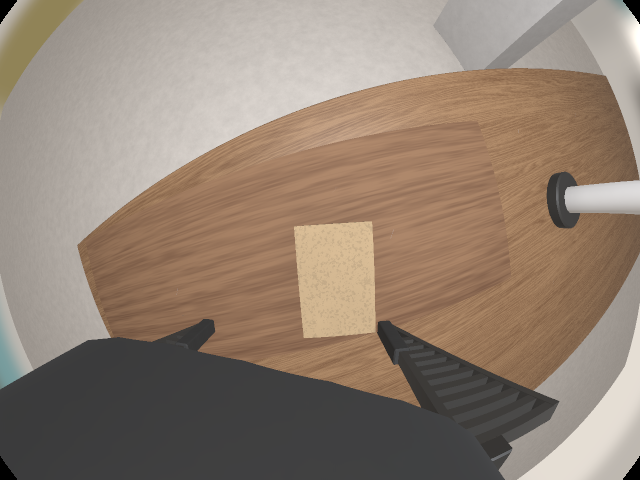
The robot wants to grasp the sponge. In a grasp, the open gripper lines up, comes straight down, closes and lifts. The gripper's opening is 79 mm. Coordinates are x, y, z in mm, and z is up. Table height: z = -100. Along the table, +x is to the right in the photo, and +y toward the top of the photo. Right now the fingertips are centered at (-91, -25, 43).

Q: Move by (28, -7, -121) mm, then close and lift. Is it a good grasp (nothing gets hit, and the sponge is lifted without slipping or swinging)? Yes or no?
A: Yes
